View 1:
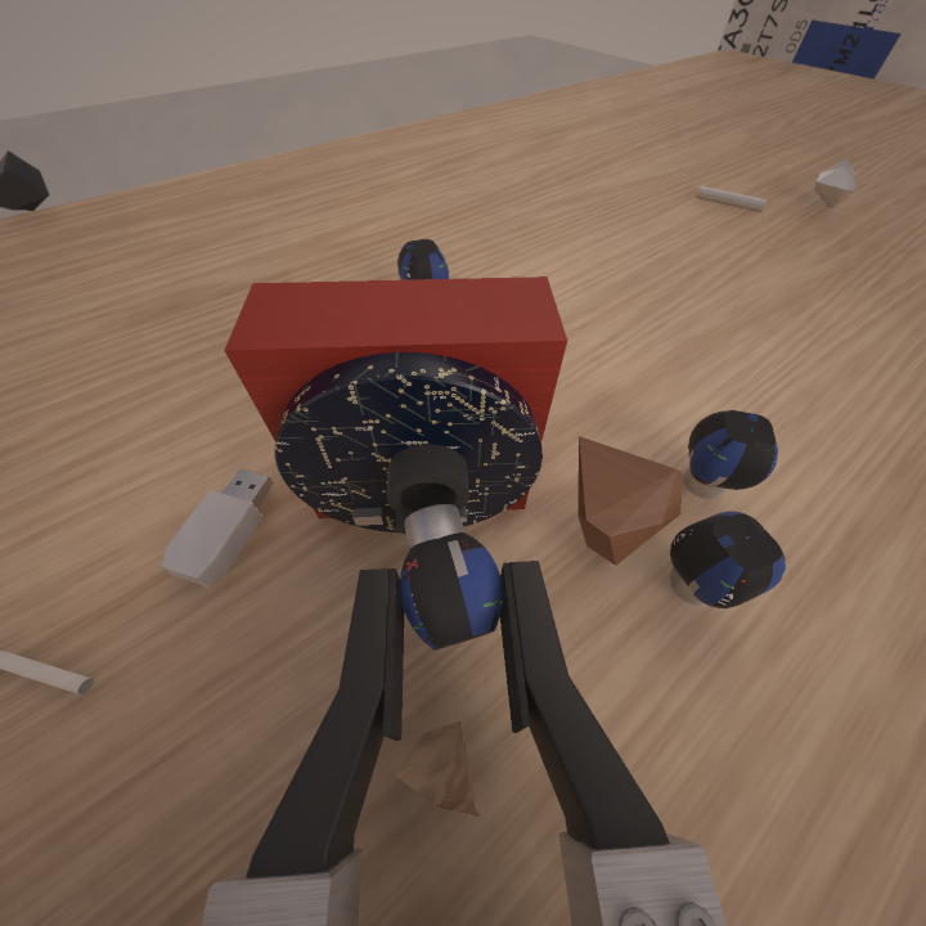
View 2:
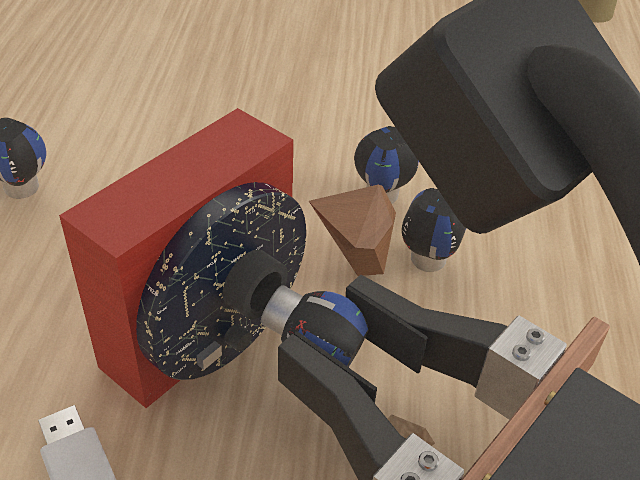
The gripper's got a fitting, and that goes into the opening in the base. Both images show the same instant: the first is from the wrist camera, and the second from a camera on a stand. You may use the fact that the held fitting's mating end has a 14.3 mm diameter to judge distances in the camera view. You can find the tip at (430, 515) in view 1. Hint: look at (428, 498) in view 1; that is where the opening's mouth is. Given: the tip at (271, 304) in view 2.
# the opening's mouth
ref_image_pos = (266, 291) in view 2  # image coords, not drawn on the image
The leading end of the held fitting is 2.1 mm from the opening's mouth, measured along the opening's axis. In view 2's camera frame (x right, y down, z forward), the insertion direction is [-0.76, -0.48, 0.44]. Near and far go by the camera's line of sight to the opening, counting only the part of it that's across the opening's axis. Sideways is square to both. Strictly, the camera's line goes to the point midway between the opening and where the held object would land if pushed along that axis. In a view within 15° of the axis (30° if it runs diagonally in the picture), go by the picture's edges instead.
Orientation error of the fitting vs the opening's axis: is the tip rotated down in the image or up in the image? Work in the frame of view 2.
down
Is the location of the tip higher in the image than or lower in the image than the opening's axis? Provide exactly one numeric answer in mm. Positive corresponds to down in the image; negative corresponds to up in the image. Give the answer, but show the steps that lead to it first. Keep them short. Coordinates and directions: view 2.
Tip at (271, 304), opening at (266, 291)
Gap along the axis ≈ 2.1 mm
Pushed straight in, it lands at (266, 300)
Its miss has a component of 7.0 px down in the image
Scale that way ≈ 3.15 px/mm
Offset = 7.0 / 3.15 = 2.2 mm
=> 2.2
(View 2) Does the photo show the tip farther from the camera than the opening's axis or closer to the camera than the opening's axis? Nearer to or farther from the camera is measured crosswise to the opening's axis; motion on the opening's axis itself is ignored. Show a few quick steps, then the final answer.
View 2: tip at (271, 304), opening at (266, 291)
View 1: tip at (430, 515), opening at (428, 498)
Let g be the gap along the axis, d the offset away from view 2's camera, and s the offset downward in view 2
s ≈ 2.2 mm
In view 2 it looks 3.8 mm out along the axis: 0.89 g + 0.46 d = 3.8
In view 1 it looks 0.6 mm across the axis (right is positive): 0.58 d - 0.81 s = 0.6
Solving: g = 2.1 mm, d = 4.1 mm
=> farther
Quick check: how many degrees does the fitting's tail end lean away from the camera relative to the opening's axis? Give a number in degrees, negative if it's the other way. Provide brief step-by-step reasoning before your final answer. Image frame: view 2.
If it were straight, the fitting would be seen about 63° from end-on
It's seen about 79° from end-on
Its tail end leans 79 - 63 = 16° farther from the camera, so its tip points closer to the camera
=> 16
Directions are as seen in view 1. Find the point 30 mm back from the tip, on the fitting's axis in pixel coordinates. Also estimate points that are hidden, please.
(463, 636)
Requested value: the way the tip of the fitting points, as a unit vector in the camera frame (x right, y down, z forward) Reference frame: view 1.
[-0.28, -0.87, 0.40]
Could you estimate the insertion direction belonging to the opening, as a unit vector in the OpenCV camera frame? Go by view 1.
[-0.06, -0.81, 0.58]
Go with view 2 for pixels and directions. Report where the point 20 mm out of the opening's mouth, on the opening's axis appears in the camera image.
(313, 324)
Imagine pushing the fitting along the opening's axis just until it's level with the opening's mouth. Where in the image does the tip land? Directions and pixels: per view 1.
(430, 508)
